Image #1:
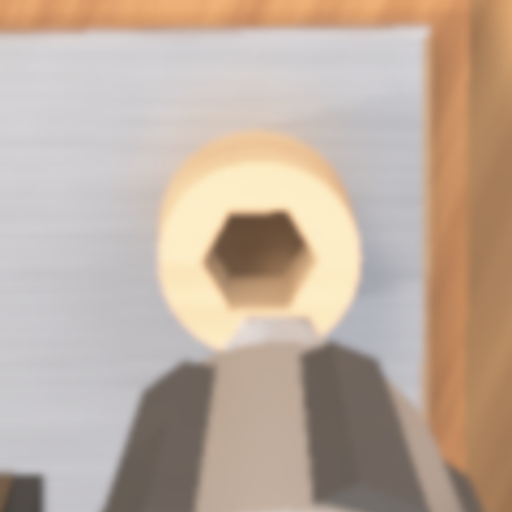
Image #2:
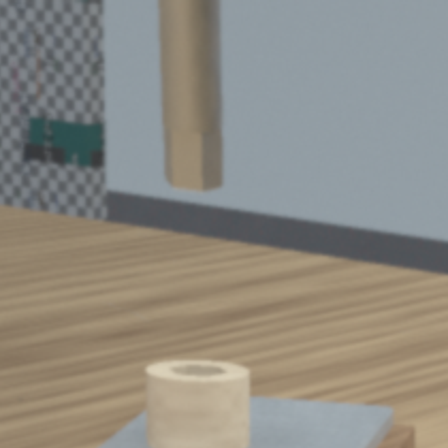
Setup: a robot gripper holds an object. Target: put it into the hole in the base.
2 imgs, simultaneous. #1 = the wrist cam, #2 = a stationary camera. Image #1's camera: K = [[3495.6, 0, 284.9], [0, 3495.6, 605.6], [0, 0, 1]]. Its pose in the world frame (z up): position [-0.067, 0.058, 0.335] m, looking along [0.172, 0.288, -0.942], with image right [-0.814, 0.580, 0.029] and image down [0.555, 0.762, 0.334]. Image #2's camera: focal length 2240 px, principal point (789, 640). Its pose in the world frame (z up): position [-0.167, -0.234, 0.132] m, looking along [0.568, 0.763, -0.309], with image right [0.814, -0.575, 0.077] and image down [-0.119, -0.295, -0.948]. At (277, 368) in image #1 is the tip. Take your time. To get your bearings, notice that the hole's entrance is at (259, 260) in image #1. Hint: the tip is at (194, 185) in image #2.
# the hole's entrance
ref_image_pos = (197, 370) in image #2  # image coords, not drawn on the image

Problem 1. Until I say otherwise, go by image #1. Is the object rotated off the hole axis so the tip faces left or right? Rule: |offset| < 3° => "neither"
neither

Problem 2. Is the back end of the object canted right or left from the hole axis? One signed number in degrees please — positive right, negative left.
-1

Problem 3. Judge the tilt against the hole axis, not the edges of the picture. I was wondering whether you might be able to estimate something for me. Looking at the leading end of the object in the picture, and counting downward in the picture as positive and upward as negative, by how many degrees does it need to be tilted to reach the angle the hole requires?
-10°

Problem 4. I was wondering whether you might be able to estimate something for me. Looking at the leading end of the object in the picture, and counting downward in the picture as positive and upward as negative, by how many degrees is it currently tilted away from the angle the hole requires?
+10°

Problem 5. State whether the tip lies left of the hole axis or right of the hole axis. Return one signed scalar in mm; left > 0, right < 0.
-0.7

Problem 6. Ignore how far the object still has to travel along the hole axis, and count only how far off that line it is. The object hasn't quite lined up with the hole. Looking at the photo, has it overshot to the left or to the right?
It has overshot to the right.

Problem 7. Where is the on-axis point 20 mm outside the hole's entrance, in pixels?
(265, 322)

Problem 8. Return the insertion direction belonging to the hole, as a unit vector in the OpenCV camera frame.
[-0.03, -0.33, 0.94]

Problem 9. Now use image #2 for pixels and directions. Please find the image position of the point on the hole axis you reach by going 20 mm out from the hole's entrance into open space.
(197, 249)

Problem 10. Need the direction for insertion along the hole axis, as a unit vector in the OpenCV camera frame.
[-0.08, 0.95, 0.31]

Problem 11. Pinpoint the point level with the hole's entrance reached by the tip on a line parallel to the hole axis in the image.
(195, 369)

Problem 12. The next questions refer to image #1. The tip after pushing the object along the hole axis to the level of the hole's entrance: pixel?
(267, 270)
